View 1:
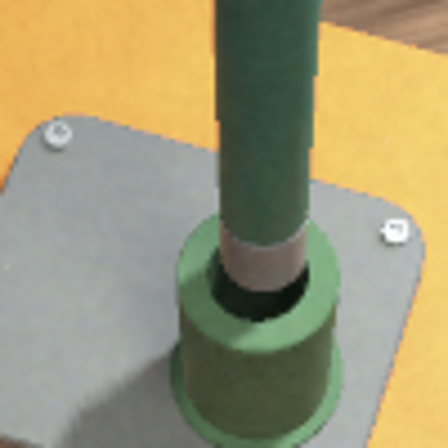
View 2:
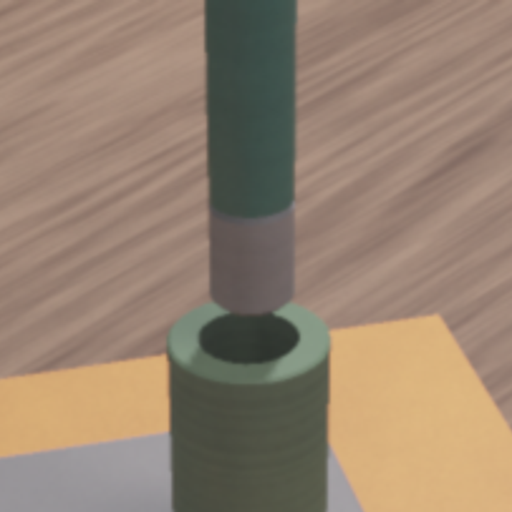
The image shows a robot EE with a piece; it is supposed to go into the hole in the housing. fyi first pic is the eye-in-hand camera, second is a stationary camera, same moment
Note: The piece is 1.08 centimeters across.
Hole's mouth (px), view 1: x=257, y=275
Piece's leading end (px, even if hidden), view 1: x=263, y=256
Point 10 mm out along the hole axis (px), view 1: x=258, y=241
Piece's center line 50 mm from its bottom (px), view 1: x=266, y=50
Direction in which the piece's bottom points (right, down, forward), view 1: [0.01, 0.35, 0.93]
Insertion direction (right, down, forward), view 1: [0.01, 0.36, 0.93]
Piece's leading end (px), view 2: x=252, y=298
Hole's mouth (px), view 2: x=248, y=337
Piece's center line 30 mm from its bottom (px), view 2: x=250, y=78
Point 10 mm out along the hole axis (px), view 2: x=248, y=268
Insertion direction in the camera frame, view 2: [0.04, 0.75, 0.66]
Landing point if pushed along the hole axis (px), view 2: x=252, y=335
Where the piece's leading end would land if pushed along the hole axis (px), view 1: x=262, y=273
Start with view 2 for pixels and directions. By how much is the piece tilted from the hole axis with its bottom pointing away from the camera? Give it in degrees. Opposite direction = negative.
0
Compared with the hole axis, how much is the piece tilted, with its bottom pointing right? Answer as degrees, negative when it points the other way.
0
